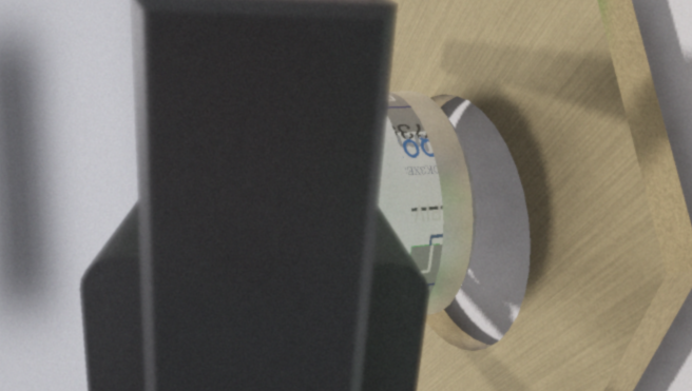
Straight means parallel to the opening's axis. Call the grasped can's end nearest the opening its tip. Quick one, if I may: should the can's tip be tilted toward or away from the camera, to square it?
Away
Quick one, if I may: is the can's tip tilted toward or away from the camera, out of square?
Toward
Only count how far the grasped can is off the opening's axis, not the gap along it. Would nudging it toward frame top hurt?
Yes
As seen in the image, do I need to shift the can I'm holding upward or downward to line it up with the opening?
downward
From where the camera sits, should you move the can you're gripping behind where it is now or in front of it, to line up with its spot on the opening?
Behind
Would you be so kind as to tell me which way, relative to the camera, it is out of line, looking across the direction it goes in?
Toward the camera
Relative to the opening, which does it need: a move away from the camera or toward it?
away
